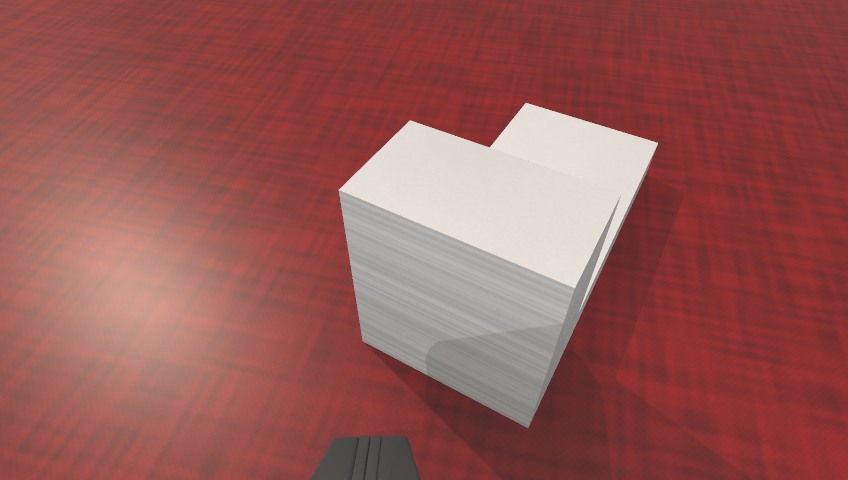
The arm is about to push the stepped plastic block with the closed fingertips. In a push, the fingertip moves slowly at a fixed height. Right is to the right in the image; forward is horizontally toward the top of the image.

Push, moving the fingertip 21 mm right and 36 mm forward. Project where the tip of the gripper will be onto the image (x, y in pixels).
(463, 302)

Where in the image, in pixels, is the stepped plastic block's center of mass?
(508, 240)

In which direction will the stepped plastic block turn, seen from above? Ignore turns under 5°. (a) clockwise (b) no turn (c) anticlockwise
b
